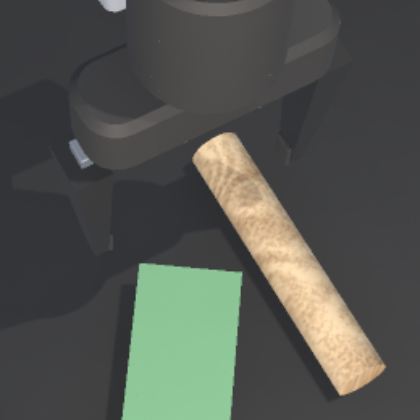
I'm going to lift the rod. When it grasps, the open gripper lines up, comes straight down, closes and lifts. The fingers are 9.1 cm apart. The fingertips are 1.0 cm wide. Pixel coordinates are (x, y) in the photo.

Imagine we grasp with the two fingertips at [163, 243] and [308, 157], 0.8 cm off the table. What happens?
It's held firmly, and lifts cleanly.
